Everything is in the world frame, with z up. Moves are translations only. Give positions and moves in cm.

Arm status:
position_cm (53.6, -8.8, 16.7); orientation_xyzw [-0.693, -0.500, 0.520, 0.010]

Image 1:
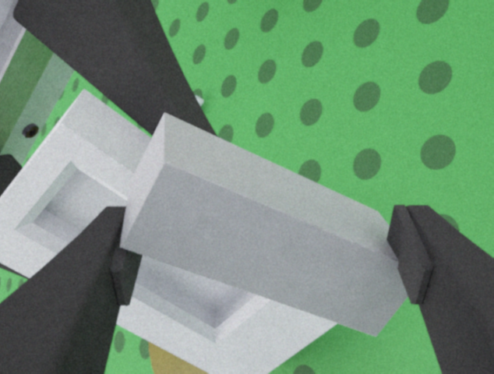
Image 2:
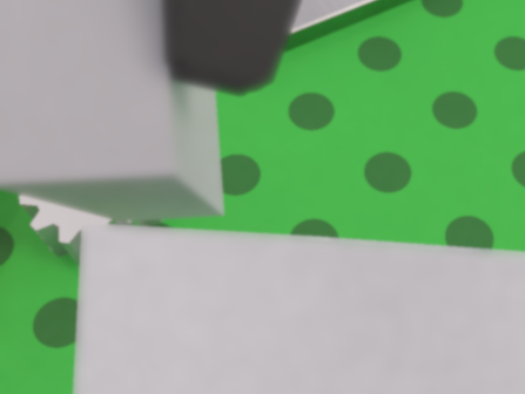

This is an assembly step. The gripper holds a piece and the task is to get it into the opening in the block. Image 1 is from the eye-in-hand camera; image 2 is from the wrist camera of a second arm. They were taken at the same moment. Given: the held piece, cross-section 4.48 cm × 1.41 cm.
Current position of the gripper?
(53.6, -8.8, 16.7)

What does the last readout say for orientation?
[-0.693, -0.500, 0.520, 0.010]
